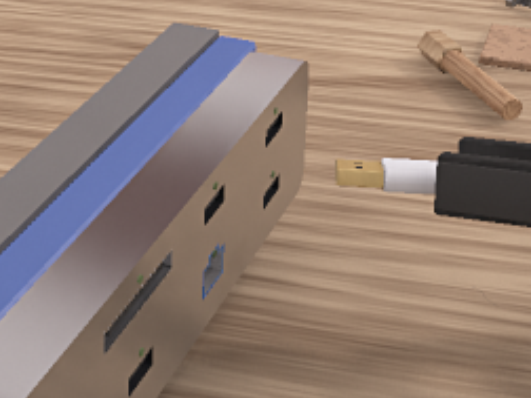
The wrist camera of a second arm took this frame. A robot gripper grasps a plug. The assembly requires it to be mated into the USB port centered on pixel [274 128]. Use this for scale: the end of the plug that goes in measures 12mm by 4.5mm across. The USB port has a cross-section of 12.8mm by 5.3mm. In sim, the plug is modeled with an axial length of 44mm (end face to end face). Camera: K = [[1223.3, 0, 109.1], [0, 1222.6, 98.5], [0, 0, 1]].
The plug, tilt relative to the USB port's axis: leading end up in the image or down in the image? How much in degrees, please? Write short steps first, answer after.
Leading end at (335, 172)
20 mm back along its center line: (413, 176)
If it were straight, that would be at (411, 188)
The difference has a component of 12.0 px up in the image
At about 3.87 px/mm, that's 12.0 / 3.87 = 3.1 mm
Its tail end leans asin(3.1 / 20) = 9° that way, so its leading end points down in the image
Final answer: Down, 9 degrees

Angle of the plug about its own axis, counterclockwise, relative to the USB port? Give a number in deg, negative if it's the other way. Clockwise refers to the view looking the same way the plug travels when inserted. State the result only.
-17

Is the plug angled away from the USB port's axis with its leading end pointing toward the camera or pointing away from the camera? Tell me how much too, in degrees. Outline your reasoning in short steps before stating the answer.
If it were straight, the plug would be seen about 77° from end-on
It's seen about 93° from end-on
Its tail end leans 93 - 77 = 16° away from the camera, so its leading end points toward the camera
Final answer: Toward, 16 degrees

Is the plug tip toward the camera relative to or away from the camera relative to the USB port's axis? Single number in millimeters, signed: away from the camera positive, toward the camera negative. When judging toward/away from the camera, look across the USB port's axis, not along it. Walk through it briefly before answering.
Leading end at (335, 172), USB port at (274, 128)
Gap along the axis ≈ 19.5 mm
Pushed straight in, it lands at (265, 156)
Its miss has a component of 2.4 px toward the camera
Scale that way ≈ 1.06 px/mm
Offset = 2.4 / 1.06 = 2.3 mm
Final answer: -2.3
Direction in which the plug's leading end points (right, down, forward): [-0.99, -0.05, 0.13]
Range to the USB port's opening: 33.5 cm
